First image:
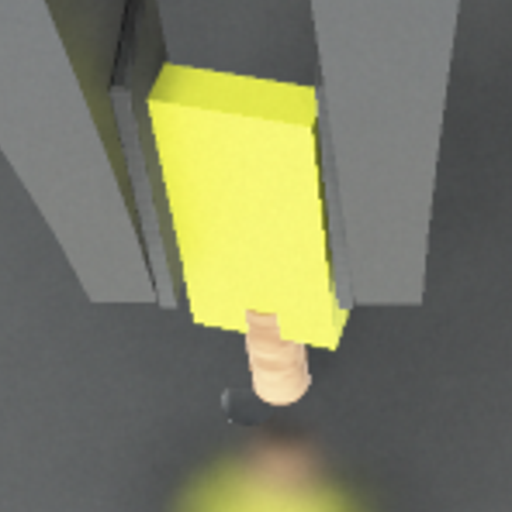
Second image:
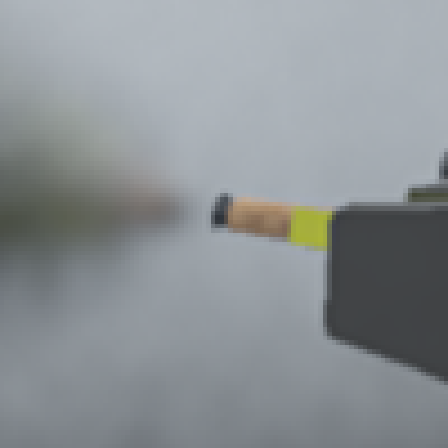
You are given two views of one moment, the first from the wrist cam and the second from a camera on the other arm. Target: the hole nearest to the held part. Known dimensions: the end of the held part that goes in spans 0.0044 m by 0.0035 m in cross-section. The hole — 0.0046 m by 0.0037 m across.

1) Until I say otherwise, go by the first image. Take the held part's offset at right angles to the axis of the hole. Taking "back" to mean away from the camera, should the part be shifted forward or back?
back
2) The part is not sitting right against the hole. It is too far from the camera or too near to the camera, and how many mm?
Too near to the camera, by 0.8 mm.
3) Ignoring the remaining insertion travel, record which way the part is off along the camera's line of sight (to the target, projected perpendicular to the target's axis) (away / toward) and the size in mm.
Toward, 0.8 mm
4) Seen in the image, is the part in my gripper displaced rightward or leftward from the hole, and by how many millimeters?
Rightward, 2.7 mm
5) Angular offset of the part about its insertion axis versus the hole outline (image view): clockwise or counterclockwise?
clockwise
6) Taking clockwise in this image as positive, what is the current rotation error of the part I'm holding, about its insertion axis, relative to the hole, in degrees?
+13°
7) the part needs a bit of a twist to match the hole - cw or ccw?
ccw
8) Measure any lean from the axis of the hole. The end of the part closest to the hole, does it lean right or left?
It leans right.
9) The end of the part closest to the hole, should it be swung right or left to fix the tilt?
It should be swung left.
